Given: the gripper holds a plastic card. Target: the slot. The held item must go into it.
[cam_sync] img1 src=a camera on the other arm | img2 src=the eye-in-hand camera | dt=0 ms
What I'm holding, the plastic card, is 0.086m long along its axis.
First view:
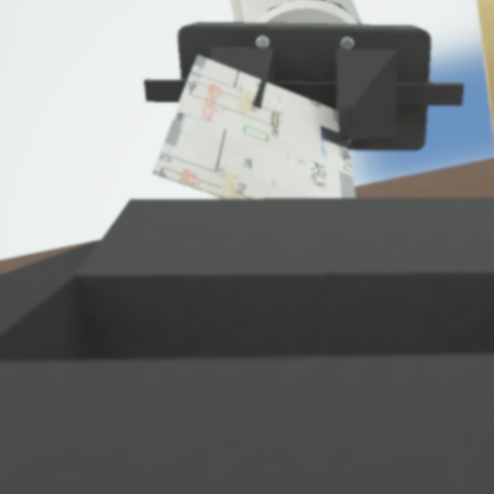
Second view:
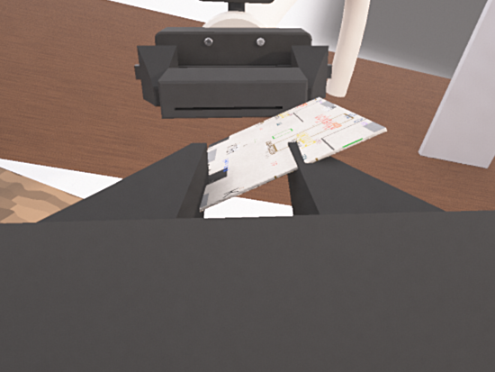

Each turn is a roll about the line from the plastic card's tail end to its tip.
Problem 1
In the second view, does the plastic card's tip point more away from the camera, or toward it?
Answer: Away
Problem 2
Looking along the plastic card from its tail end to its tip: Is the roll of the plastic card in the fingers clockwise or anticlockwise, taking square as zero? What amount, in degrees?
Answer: 22.8° anticlockwise
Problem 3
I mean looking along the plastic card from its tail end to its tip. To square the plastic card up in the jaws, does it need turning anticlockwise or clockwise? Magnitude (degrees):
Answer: 22.8° clockwise
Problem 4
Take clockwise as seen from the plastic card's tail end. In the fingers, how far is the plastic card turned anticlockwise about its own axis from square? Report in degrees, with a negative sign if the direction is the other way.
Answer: 22.8
